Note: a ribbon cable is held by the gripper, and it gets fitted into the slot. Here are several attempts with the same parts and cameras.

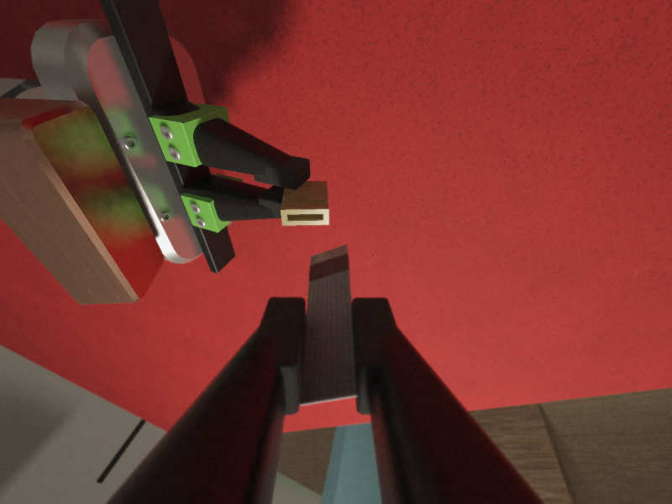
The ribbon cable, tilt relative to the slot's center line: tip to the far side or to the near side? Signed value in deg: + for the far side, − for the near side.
-2
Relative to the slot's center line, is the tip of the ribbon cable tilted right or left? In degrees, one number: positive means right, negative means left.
3
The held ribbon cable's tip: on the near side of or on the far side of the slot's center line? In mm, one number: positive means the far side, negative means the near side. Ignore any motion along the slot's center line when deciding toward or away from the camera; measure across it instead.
-2.9
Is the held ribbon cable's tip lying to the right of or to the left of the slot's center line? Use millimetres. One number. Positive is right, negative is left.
7.8
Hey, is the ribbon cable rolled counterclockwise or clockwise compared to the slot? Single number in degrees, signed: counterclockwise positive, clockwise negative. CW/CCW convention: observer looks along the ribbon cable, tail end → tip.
25
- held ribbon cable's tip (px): [329, 251]
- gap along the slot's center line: 22.9 mm

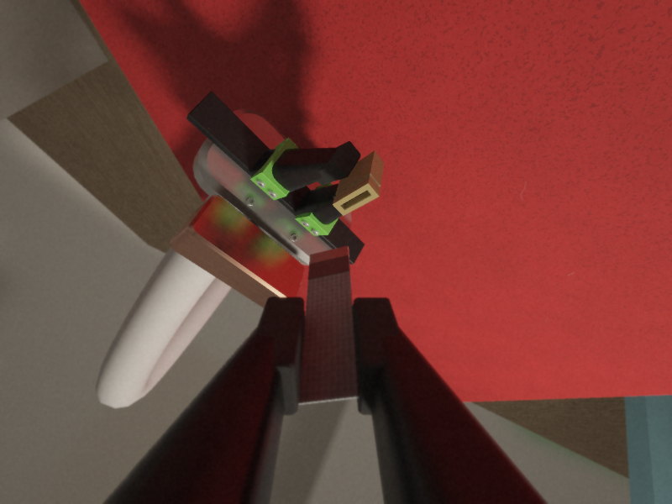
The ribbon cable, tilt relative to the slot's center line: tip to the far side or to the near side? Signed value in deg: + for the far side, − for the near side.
9
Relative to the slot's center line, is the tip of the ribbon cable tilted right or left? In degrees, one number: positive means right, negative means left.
-10
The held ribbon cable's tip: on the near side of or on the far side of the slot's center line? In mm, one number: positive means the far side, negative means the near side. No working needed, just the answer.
-3.4
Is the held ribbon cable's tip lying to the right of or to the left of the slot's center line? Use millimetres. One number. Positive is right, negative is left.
-4.2
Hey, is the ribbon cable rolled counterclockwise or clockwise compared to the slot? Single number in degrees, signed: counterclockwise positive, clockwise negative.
-24
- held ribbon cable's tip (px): [329, 251]
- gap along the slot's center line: 30.0 mm

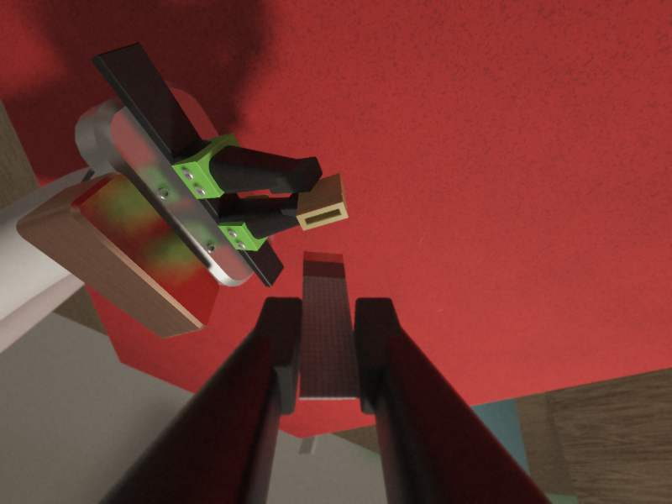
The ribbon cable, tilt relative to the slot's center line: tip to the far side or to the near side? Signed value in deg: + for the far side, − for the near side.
1
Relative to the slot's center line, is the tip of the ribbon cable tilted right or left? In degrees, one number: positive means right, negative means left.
-2
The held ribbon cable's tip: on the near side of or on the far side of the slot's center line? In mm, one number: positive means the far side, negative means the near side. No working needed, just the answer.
-0.1
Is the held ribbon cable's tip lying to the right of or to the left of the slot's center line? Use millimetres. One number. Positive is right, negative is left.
0.1
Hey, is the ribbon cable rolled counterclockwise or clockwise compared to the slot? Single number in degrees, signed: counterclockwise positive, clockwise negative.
-27
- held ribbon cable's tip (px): [322, 254]
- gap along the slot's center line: 20.1 mm

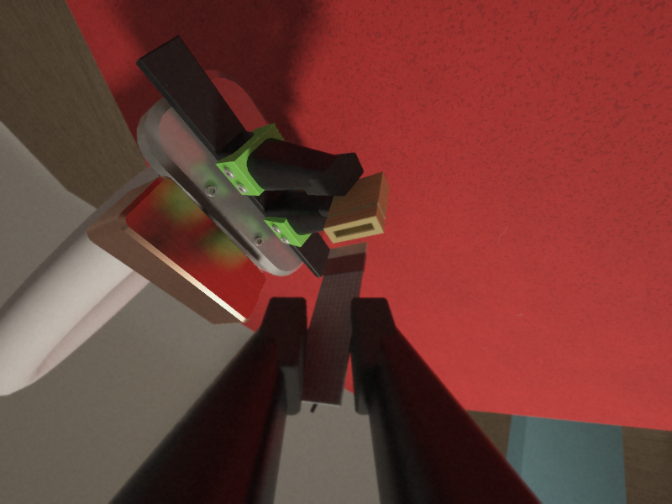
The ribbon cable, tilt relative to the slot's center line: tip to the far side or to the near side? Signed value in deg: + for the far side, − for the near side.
0
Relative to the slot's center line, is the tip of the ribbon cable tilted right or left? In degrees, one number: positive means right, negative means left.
0
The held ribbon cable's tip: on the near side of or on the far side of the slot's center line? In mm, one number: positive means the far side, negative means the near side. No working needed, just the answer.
0.0
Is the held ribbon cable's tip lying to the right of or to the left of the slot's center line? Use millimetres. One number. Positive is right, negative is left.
-0.1
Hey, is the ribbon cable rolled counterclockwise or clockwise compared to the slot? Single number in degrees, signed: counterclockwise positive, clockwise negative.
0
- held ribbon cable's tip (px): [348, 246]
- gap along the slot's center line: 6.6 mm

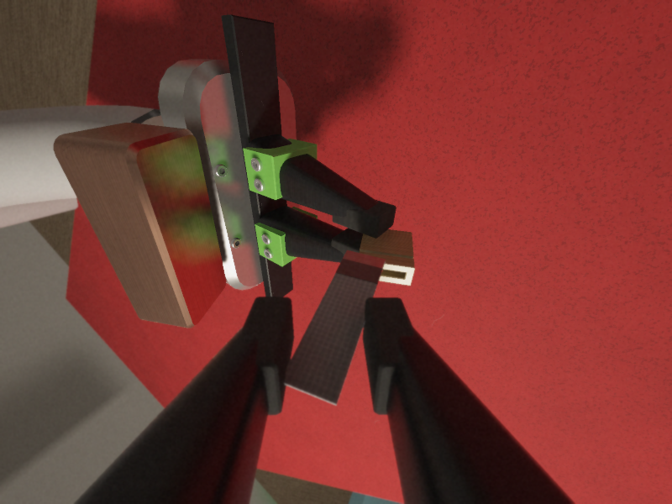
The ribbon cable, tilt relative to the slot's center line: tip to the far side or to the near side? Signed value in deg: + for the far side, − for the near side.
-8
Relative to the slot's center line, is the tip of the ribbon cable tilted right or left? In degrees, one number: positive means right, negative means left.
9
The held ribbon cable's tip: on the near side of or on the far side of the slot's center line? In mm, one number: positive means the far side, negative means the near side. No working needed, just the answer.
-6.7
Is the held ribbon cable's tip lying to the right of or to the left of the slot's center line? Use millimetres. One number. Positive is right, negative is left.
-6.1
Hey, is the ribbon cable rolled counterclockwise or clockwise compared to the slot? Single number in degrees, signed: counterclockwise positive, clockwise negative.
0
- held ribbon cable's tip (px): [365, 256]
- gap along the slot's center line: 1.7 mm

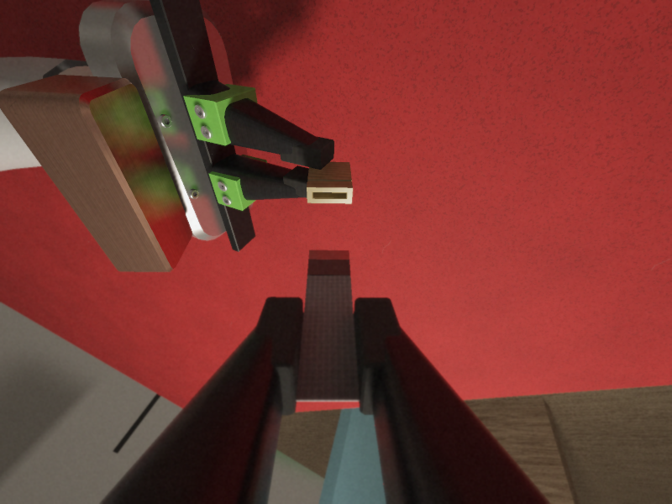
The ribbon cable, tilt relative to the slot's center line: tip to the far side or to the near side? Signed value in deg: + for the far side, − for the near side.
0
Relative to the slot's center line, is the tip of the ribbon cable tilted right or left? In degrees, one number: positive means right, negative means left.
0
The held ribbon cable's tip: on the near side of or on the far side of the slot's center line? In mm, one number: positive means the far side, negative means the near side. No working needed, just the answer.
0.0
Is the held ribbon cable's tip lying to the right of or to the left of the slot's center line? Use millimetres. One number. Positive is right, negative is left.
0.0
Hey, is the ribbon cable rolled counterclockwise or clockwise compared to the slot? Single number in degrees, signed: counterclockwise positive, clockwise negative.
0
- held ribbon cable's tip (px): [329, 251]
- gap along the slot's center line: 32.0 mm

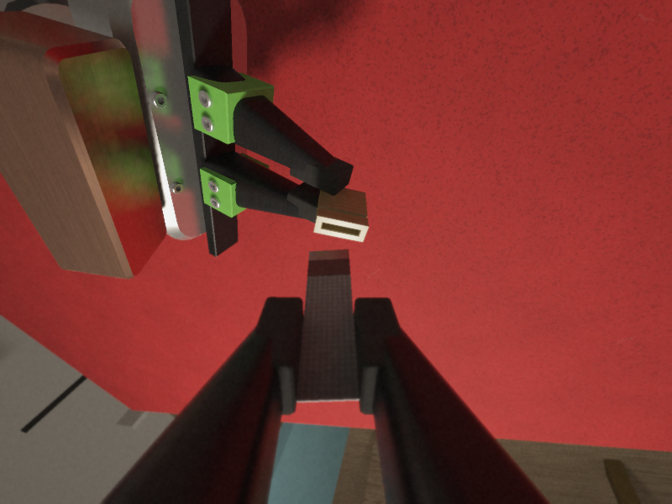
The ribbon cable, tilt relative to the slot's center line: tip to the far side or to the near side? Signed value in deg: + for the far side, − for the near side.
-1
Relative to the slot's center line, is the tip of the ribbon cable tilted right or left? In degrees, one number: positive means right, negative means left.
-3
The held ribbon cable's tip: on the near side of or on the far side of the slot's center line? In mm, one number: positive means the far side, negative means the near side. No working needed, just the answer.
-1.1
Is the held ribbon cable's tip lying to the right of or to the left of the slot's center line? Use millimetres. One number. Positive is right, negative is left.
-3.4
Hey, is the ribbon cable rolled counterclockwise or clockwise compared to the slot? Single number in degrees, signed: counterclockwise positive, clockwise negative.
17
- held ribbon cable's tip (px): [329, 251]
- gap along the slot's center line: 12.7 mm

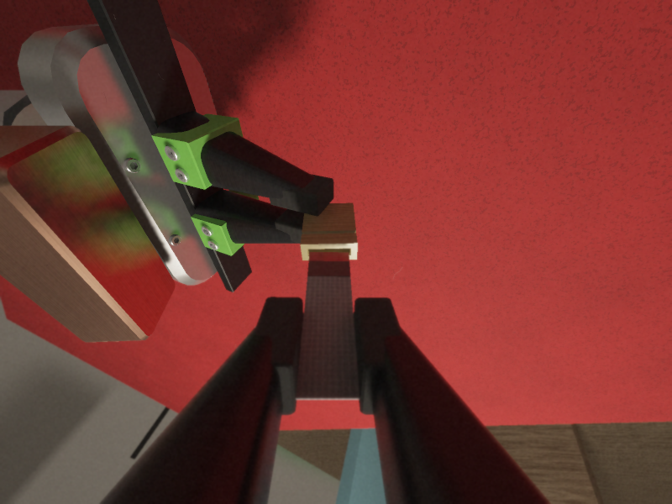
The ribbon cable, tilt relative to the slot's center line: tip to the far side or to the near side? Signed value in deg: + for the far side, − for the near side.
2
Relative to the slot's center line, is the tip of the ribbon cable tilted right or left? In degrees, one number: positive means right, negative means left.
0
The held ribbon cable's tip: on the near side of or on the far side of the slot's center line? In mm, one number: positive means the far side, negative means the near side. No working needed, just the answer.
-1.7
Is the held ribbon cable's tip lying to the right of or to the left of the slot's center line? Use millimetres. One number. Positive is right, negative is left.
0.0
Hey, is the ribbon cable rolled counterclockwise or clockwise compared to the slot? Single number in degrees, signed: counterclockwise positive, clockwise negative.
-2
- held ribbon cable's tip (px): [329, 253]
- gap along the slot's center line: 2.5 mm
